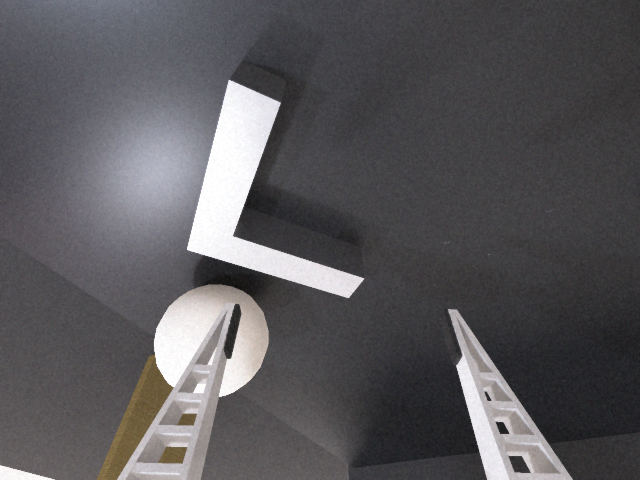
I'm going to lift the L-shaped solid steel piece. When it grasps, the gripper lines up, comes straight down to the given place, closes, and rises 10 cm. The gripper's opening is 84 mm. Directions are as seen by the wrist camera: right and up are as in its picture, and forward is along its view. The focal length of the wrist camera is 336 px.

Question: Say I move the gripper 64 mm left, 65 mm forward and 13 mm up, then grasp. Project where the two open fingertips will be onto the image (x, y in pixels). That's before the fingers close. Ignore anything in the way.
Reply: (162, 265) and (299, 269)

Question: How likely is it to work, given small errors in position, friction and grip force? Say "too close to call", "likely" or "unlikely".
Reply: unlikely
